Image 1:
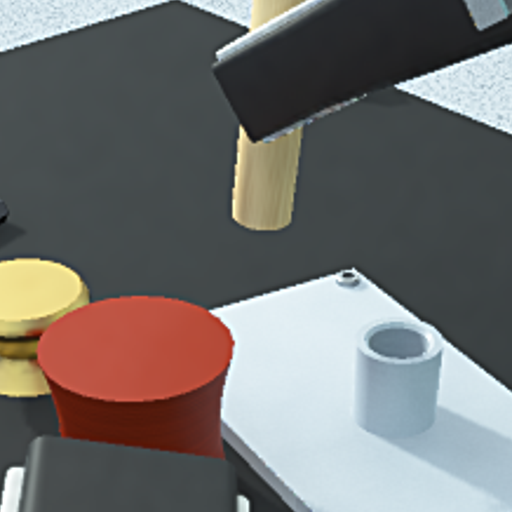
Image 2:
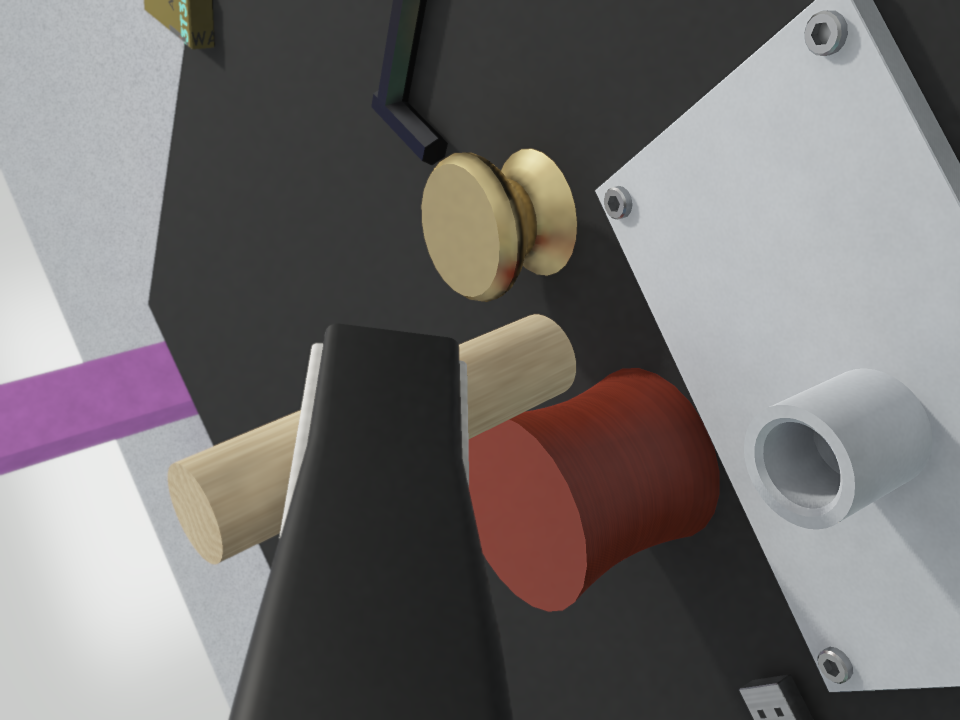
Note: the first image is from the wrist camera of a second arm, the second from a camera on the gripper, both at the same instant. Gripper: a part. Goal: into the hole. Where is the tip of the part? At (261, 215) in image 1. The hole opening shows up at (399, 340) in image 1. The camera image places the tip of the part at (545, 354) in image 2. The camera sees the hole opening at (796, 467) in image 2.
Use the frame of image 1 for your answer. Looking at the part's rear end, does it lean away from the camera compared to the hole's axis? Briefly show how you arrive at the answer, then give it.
Tip at (261, 215)
30 mm back along its center line: (275, 89)
If it were straight, that would be at (262, 86)
The difference has a component of 1.9 px toward the camera
At about 1.87 px/mm, that's 1.9 / 1.87 = 1.0 mm
Its rear end leans asin(1.0 / 30) = 2° that way, so its tip points away from the camera
So: No
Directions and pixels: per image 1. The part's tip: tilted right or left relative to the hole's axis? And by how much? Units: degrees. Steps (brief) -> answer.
Tip at (261, 215)
30 mm back along its center line: (275, 89)
If it were straight, that would be at (262, 86)
The difference has a component of 13.8 px right
At about 4.67 px/mm, that's 13.8 / 4.67 = 3.0 mm
Its rear end leans asin(3.0 / 30) = 6° that way, so its tip points left
So: Left, 6°
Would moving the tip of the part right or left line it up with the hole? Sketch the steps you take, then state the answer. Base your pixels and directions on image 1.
Tip at (261, 215), hole at (399, 340)
Gap along the axis ≈ 21.5 mm
Pushed straight in, it lands at (260, 298)
Its miss has a component of 139.8 px left
Scale that way ≈ 4.3 px/mm
Offset = 139.8 / 4.3 = 32.5 mm
So: Right
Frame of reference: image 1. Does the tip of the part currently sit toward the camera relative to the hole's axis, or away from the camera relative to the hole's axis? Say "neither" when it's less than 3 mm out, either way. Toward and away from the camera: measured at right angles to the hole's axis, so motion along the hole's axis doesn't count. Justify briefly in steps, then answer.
Image 1: tip at (261, 215), hole at (399, 340)
Image 2: tip at (545, 354), hole at (796, 467)
Let g be the gap along the axis, d the offset away from image 1's camera, and s the offset to the right in image 1
s ≈ -32.5 mm
In image 1 it looks 26.0 mm out along the axis: 0.85 g + 0.52 d + 0.03 s = 26.0
In image 2 it looks 24.8 mm out along the axis: 0.69 g - 0.47 d - 0.55 s = 24.8
Solving: g = 21.5 mm, d = 16.8 mm
So: Away
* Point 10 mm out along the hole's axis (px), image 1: (402, 301)
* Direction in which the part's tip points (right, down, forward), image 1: [-0.10, 0.73, 0.67]
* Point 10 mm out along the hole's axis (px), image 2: (753, 489)
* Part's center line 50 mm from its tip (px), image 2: (276, 476)
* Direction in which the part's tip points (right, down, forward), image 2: [0.74, -0.32, 0.59]
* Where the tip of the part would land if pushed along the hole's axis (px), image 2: (640, 321)
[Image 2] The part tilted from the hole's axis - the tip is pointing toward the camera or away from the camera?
Away
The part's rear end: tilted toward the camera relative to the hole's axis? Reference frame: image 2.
Yes
